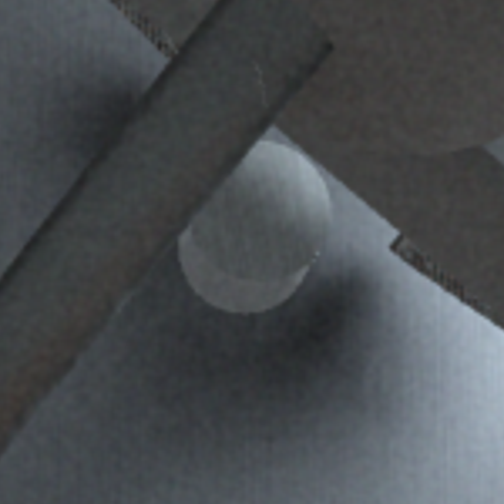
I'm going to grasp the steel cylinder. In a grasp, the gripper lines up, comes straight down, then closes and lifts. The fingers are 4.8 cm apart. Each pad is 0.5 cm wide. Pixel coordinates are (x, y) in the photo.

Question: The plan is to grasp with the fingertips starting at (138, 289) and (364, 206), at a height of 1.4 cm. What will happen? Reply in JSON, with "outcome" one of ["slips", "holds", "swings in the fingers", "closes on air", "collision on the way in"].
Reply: {"outcome": "holds"}
